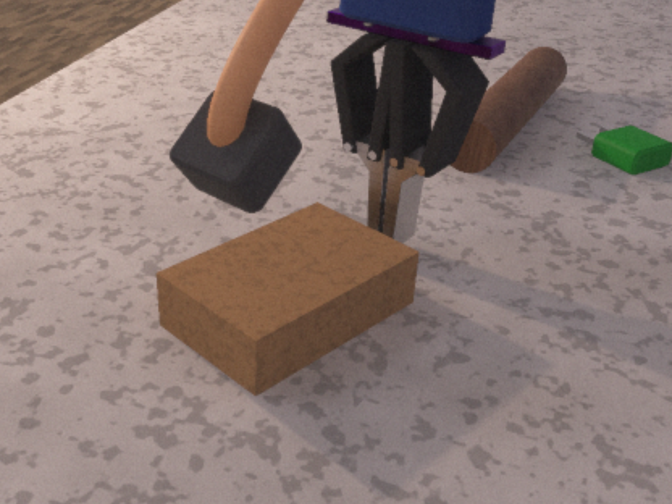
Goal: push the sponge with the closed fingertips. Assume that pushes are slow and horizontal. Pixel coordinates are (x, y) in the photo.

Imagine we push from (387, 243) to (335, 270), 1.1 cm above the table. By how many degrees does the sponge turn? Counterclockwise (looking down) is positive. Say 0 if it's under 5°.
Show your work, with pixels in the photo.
In the photo, it goes mostly left.
The center of mass is at (290, 288). Projected to the push's height, it's at (289, 294).
The push's line passes through the center of mass.
Pushing left, through the center of mass, slides it with almost no turn.
Answer: 0
